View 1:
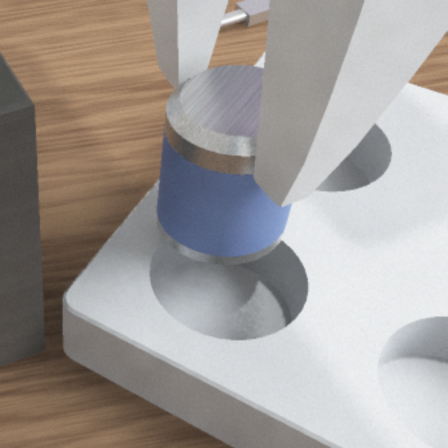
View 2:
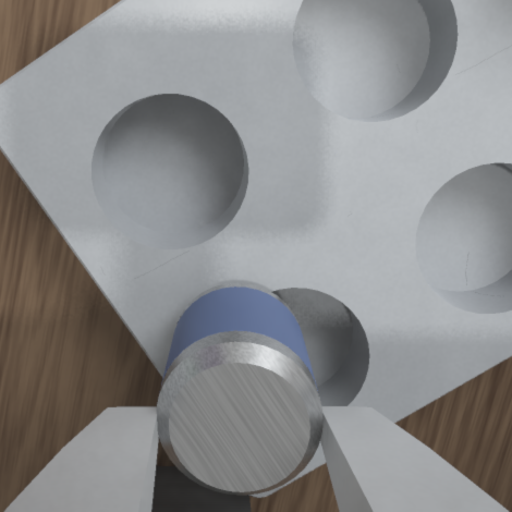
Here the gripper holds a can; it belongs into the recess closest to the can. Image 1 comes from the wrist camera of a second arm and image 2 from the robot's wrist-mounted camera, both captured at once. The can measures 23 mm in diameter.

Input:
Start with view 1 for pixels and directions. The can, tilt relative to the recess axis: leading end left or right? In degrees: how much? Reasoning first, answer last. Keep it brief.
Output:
Leading end at [218, 227]
20 mm back along its center line: [234, 139]
If it were straight, that would be at [237, 143]
The difference has a component of 4.7 px left
At about 6.25 px/mm, that's 4.7 / 6.25 = 0.8 mm
Its rear end leans asin(0.8 / 20) = 2° that way, so its leading end points right
So: 2 degrees right
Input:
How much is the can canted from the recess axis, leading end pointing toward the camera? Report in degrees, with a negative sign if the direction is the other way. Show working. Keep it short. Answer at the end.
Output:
Leading end at [218, 227]
20 mm back along its center line: [234, 139]
If it were straight, that would be at [237, 143]
The difference has a component of 3.2 px away from the camera
At about 4.05 px/mm, that's 3.2 / 4.05 = 0.8 mm
Its rear end leans asin(0.8 / 20) = 2° that way, so its leading end points toward the camera
So: 2
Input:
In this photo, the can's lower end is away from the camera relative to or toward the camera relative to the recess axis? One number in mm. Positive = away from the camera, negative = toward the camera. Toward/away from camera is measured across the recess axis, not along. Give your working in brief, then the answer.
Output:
View 1: leading end at [218, 227], recess at [227, 276]
View 2: leading end at [237, 339], recess at [294, 359]
Let g be the gap along the axis, d the offset away from view 1's camera, and s the offset to the right in view 1
s ≈ -3.7 mm
In view 1 it looks 8.4 mm out along the axis: 0.65 g + 0.76 d + 0.02 s = 8.4
In view 2 it looks -6.2 mm out along the axis: 0.46 g - 0.77 d - 0.45 s = -6.2
Solving: g = 0.6 mm, d = 10.6 mm
So: 10.6
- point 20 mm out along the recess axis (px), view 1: [249, 194]
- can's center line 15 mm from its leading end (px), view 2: [238, 381]
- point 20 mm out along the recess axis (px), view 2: [315, 421]
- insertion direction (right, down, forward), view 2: [0.01, -0.16, 0.99]
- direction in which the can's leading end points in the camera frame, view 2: [0.07, -0.17, 0.98]
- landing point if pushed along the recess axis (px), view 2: [237, 338]
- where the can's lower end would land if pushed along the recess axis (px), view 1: [217, 229]
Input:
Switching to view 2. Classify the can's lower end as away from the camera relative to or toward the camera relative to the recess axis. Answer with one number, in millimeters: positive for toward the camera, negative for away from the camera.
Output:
6.5
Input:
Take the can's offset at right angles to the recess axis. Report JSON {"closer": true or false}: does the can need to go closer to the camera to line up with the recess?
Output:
{"closer": false}
